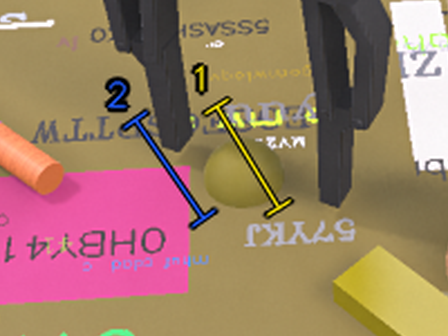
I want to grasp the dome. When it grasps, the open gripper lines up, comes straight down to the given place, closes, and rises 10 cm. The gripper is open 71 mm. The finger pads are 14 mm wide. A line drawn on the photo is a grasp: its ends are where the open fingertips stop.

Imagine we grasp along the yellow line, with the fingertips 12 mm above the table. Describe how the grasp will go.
It slips out of the fingers as they lift.
